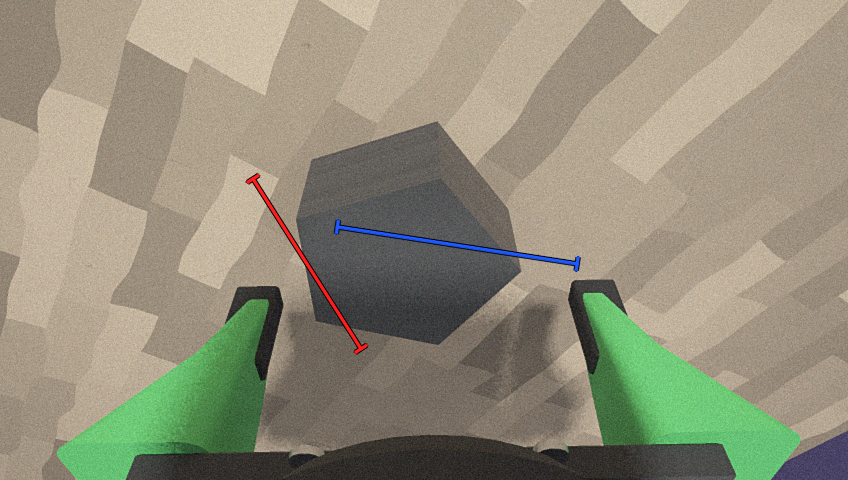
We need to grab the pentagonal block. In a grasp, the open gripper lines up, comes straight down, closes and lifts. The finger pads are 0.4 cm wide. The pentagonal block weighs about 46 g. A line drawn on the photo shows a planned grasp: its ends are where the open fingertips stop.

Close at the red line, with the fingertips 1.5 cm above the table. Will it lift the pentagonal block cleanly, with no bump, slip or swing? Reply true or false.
false
